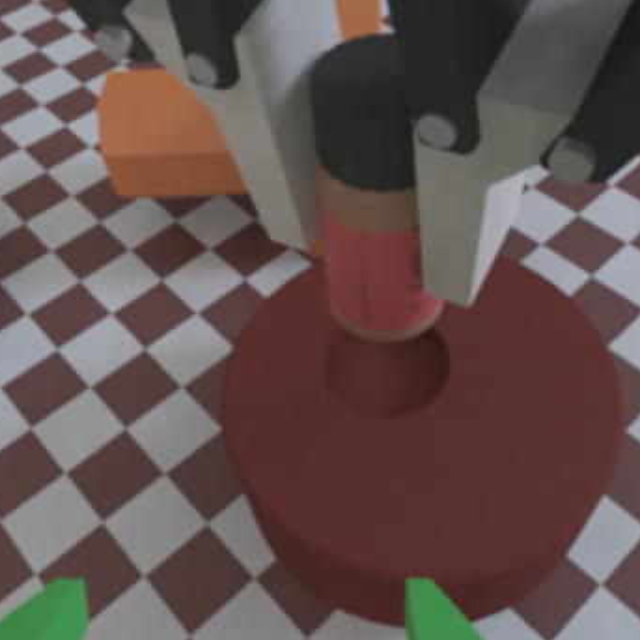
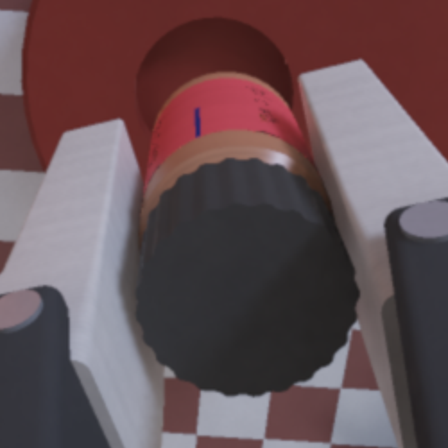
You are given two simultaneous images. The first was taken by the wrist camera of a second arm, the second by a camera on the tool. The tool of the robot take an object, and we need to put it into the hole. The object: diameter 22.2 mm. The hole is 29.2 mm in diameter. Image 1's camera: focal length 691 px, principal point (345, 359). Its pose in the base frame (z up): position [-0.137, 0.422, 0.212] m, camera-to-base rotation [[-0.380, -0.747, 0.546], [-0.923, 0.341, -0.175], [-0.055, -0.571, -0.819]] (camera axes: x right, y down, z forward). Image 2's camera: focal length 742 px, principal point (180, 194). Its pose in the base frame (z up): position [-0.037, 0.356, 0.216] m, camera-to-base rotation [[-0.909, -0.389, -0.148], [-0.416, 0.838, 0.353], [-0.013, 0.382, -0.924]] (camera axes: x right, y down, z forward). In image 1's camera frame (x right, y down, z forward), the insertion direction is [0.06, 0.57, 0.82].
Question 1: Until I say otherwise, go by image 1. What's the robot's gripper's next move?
It's lined up and straight, so slide it straight in.
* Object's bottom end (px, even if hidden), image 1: (386, 302)
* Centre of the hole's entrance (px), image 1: (385, 361)
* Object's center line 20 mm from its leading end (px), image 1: (385, 229)
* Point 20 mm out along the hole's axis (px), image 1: (384, 305)
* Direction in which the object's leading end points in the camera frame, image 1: [0.05, 0.57, 0.82]
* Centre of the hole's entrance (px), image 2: (213, 98)
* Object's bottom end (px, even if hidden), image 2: (224, 139)
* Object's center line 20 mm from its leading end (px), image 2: (230, 187)
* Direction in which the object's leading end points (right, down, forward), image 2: [0.01, -0.38, 0.92]
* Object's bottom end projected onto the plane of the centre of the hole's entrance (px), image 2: (218, 101)
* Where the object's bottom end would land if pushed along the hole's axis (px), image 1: (387, 365)

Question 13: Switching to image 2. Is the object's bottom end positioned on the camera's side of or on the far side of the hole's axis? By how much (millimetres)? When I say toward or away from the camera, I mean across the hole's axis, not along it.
1 mm to the far side

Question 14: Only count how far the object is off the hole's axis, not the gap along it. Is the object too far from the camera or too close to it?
Too far from the camera, by 1 mm.
